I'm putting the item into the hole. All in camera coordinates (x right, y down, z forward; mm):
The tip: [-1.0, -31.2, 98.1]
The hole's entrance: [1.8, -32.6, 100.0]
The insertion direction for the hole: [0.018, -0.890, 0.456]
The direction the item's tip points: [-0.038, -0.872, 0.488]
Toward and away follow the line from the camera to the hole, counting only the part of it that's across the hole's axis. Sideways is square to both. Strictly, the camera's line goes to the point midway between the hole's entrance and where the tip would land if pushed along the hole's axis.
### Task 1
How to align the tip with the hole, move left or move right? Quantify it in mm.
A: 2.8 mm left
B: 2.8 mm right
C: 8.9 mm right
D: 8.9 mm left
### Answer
B
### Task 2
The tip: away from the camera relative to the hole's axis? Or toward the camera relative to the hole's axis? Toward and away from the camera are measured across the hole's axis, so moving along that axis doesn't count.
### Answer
Toward
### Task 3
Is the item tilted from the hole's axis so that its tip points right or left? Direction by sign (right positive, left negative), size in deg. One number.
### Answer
-3.1
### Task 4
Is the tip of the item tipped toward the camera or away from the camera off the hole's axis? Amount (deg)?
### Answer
2.1° away
